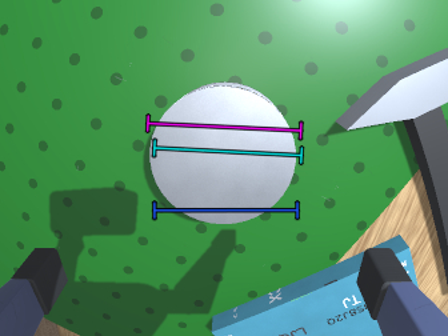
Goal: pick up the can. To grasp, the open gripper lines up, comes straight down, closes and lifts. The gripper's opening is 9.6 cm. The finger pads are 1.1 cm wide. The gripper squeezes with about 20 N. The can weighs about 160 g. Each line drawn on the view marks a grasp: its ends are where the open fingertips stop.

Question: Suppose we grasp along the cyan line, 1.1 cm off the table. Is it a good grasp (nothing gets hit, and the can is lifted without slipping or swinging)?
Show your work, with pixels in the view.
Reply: Open fingertips: (154, 147) and (301, 155)
Way in: clear.
The fingers overlap it by 2.4 cm from their tips.
Width at the pads: 8.4 cm
Once gripped, the pads press on it head-on.
Weight: about 160 g
Center of mass: (223, 151), 0.1 cm horizontally from the middle of where it's gripped
The pads can hold that.
Answer: Yes
